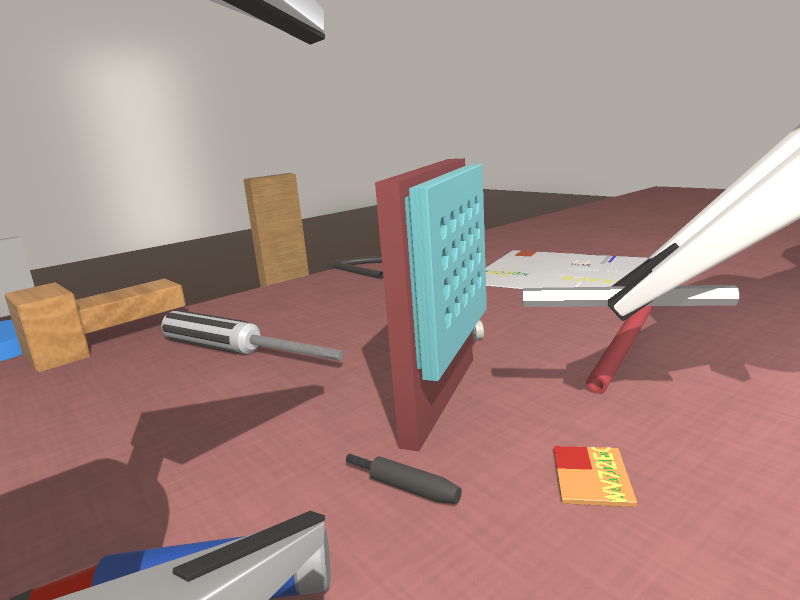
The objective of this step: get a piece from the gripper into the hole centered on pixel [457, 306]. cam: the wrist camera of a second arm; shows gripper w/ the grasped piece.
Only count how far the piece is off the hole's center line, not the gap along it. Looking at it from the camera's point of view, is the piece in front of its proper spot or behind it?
front

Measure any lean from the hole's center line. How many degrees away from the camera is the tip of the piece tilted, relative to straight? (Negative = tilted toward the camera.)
-8°

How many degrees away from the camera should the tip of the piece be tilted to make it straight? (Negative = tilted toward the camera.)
8°

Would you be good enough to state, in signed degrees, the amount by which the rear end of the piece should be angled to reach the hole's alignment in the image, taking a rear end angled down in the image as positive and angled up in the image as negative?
+3°

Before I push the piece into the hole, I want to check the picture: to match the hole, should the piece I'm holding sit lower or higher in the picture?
lower
